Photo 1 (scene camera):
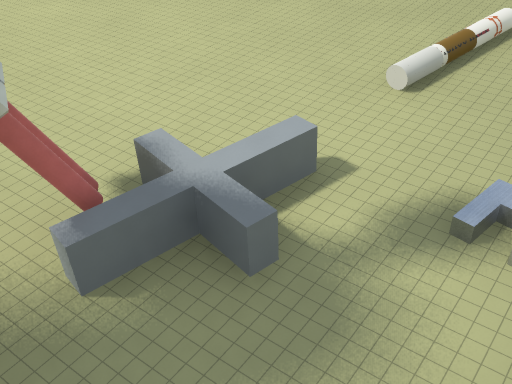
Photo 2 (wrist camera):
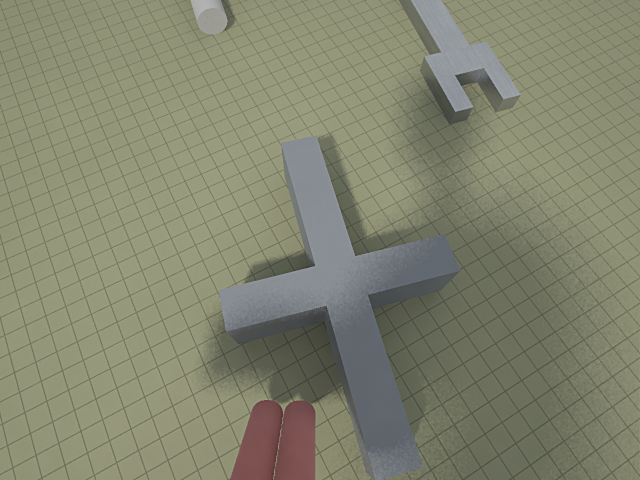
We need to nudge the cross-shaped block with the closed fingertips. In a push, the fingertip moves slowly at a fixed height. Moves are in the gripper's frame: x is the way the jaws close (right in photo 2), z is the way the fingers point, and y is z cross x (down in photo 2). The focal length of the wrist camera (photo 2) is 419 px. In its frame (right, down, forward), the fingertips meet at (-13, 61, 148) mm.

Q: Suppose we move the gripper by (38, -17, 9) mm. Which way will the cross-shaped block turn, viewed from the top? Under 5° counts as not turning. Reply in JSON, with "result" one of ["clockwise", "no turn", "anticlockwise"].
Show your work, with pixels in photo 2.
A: The push goes from (283, 411) to (388, 357).
In photo 2, it goes mostly right.
The center of mass is at (339, 290).
The push's line passes below the center of mass.
Pushing right, below the center of mass, turns it counterclockwise.
Answer: {"result": "anticlockwise"}
